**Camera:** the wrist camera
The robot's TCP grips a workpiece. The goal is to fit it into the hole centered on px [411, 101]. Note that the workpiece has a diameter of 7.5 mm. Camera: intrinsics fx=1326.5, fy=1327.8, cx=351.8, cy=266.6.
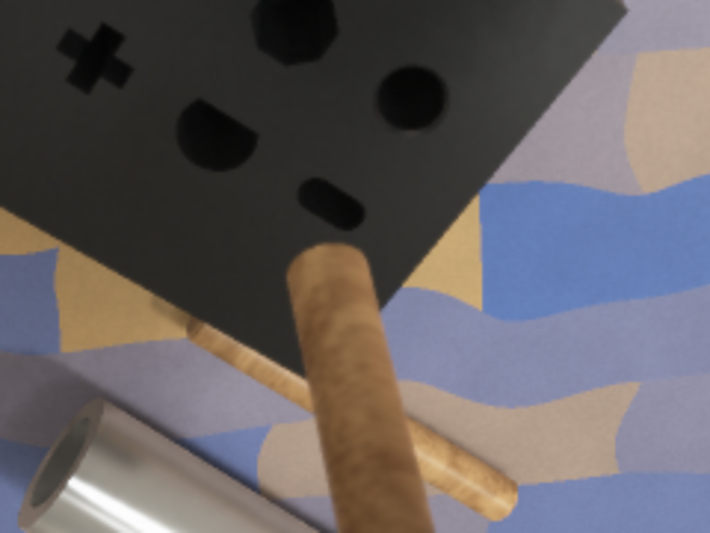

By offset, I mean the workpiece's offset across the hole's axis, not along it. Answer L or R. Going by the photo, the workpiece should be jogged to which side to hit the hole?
R
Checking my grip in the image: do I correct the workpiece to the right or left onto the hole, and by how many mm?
Right, 10.3 mm
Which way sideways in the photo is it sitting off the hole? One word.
left
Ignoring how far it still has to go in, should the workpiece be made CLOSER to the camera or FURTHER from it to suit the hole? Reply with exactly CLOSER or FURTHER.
FURTHER
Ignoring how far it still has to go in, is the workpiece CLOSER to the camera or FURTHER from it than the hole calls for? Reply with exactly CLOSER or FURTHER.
CLOSER
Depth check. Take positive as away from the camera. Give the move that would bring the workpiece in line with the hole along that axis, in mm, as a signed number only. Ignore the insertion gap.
+2.4
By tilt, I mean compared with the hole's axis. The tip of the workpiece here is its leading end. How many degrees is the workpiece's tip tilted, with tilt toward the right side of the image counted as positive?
-8°
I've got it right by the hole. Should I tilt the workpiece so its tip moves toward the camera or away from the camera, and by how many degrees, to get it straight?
Tip away from the camera, 19°
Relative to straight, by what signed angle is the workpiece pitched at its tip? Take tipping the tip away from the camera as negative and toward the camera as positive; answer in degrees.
+19°
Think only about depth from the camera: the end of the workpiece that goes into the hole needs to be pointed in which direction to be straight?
Away from the camera
